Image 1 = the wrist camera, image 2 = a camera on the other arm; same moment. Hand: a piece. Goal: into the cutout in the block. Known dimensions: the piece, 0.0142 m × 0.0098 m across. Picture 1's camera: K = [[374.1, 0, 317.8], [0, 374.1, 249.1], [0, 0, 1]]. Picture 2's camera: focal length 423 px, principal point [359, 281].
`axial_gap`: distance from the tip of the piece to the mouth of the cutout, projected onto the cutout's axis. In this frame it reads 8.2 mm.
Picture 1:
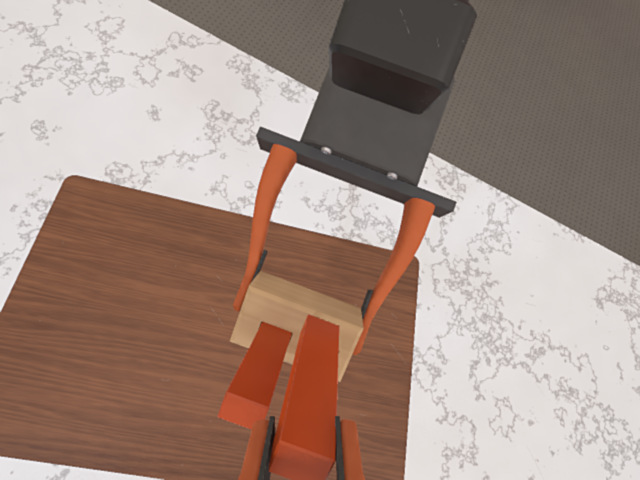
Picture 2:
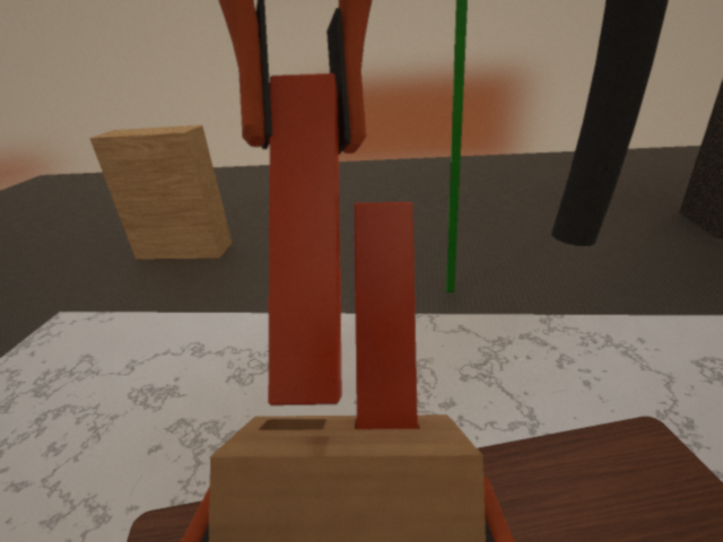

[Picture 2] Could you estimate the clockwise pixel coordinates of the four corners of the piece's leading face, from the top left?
[270, 405], [279, 399], [339, 398], [336, 404]

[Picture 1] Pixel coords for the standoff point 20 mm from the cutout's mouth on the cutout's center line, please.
[317, 379]

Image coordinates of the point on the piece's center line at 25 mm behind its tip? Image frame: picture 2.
[306, 283]

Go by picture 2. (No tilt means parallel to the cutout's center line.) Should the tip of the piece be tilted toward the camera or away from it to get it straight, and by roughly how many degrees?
Away from the camera, 3°

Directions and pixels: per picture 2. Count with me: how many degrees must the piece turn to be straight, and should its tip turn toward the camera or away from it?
3 degrees, away from the camera.

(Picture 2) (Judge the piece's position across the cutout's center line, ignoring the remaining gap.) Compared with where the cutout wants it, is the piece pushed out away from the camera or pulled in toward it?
Pulled in

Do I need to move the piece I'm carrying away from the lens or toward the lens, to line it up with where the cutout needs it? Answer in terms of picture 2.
I need to move it away from the lens.

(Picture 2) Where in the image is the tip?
[306, 401]

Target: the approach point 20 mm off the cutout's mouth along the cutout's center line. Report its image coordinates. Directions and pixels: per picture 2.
[294, 341]

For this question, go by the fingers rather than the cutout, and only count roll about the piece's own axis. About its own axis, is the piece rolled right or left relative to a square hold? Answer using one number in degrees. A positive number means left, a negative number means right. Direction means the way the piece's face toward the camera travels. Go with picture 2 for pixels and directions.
+21

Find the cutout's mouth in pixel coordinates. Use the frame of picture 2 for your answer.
[294, 424]

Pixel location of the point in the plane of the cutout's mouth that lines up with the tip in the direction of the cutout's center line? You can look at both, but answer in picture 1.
[320, 321]

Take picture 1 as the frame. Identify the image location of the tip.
[319, 329]

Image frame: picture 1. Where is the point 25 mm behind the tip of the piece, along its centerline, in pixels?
[315, 361]

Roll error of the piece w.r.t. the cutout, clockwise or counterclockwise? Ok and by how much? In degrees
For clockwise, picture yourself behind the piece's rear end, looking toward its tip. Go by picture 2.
0°

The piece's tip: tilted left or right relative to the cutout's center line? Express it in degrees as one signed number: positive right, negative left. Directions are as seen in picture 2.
0

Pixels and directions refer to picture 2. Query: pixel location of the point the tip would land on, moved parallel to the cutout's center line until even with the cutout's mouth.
[306, 442]

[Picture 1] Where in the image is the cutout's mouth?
[320, 354]

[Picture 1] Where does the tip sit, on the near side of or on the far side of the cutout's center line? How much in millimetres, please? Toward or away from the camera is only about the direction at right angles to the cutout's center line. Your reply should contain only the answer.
Near side, 16 mm
